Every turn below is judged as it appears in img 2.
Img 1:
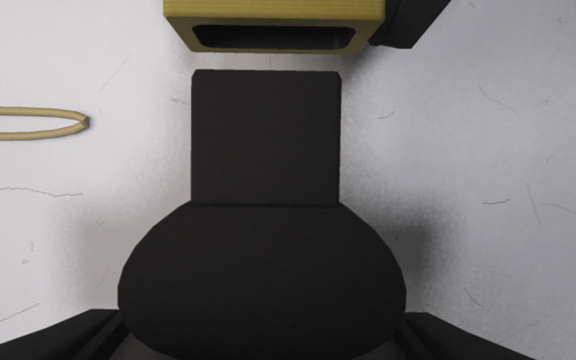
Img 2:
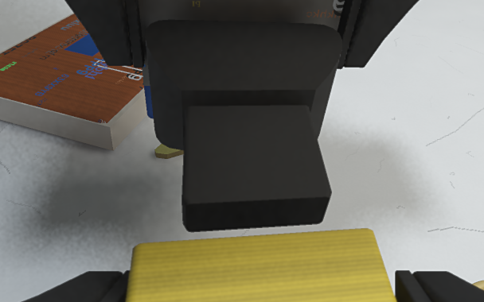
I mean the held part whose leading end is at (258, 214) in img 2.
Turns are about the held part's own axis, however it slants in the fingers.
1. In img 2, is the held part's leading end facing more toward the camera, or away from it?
toward
